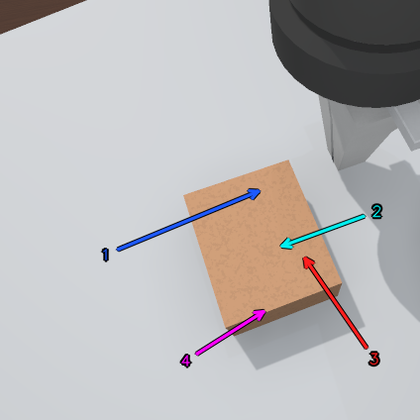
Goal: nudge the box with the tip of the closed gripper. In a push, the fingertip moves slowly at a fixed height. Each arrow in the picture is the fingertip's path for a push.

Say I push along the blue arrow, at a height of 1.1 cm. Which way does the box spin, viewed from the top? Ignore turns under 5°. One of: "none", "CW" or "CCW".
CW

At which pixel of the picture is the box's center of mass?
[261, 246]

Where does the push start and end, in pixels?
From [118, 249] to [258, 191]
